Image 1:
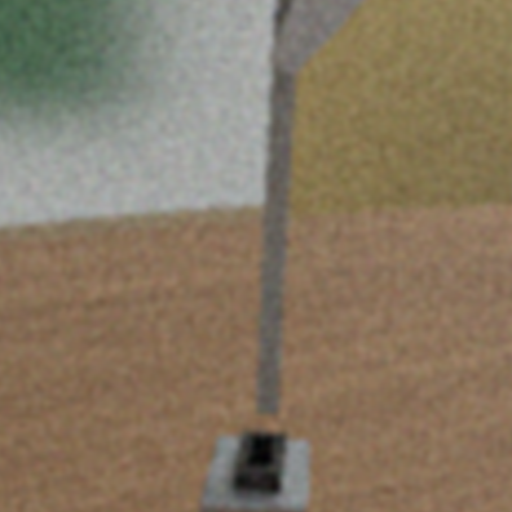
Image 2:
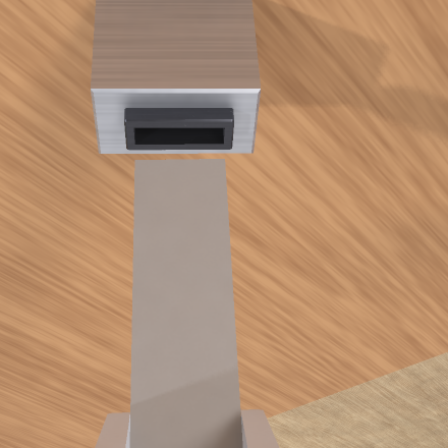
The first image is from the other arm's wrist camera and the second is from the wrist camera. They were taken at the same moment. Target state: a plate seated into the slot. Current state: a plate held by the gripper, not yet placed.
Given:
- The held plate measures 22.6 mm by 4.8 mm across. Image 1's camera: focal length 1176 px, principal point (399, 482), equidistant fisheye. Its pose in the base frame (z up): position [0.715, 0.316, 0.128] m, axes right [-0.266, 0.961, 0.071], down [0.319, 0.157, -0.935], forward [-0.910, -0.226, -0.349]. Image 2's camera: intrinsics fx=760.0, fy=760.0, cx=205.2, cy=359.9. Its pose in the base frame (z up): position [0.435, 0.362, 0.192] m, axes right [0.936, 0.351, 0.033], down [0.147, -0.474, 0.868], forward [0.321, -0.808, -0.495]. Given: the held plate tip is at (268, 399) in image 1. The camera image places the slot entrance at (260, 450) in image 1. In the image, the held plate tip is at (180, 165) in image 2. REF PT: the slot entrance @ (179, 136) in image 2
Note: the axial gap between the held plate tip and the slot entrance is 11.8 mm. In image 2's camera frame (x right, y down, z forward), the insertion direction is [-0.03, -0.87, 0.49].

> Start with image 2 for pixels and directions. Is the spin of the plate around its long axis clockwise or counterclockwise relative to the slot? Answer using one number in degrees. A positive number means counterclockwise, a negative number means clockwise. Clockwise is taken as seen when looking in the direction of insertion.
0.9

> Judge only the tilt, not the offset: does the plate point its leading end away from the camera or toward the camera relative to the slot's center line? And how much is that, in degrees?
0.0°

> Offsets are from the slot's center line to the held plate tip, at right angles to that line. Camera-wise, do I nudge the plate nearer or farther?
farther
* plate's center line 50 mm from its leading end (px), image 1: (279, 169)
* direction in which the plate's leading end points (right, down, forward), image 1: [-0.07, 0.93, 0.35]
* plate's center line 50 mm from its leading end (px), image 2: (183, 333)
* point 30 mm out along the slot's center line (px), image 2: (181, 225)
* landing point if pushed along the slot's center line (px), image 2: (179, 132)
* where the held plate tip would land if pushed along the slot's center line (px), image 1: (266, 450)
